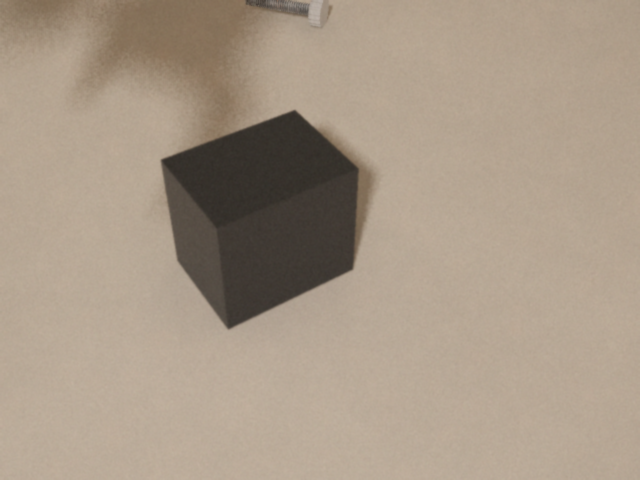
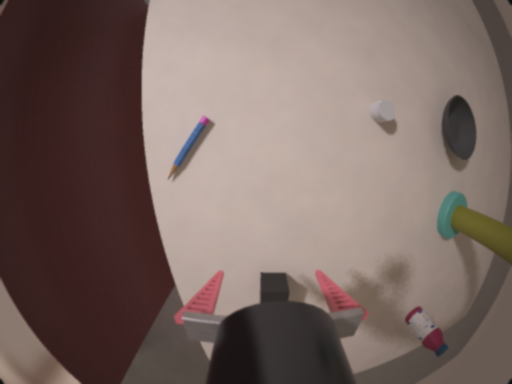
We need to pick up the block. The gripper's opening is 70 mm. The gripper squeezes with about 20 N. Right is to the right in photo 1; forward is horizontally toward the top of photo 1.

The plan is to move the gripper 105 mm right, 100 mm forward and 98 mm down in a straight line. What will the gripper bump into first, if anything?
Nothing
